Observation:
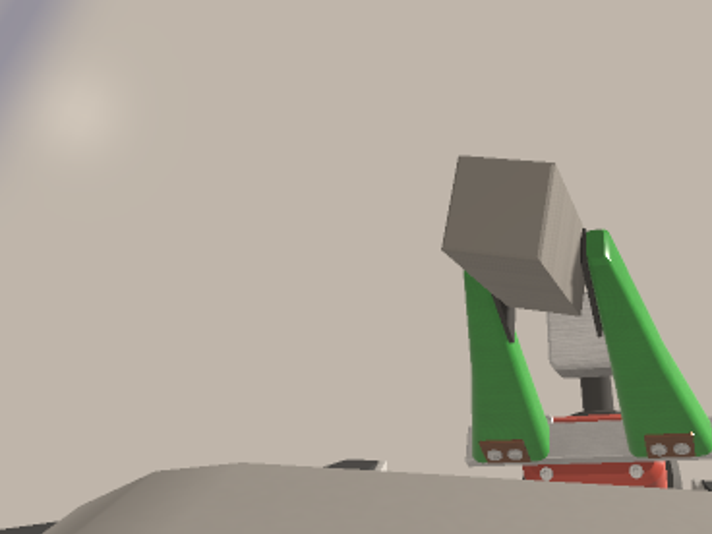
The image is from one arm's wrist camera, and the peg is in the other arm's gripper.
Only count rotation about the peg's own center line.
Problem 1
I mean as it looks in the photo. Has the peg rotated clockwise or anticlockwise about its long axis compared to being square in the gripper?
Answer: clockwise
